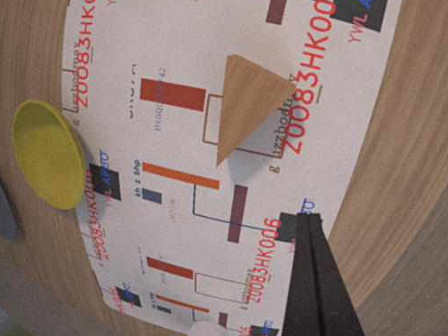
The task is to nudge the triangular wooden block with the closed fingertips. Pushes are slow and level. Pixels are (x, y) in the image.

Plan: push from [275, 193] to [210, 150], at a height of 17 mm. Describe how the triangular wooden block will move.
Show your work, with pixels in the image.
In the image, it goes mostly left.
The center of mass is at [248, 102].
The push's line passes below the center of mass.
Pushing left, below the center of mass, turns it clockwise.
Answer: It slides, and turns clockwise by about 20° (seen from above).
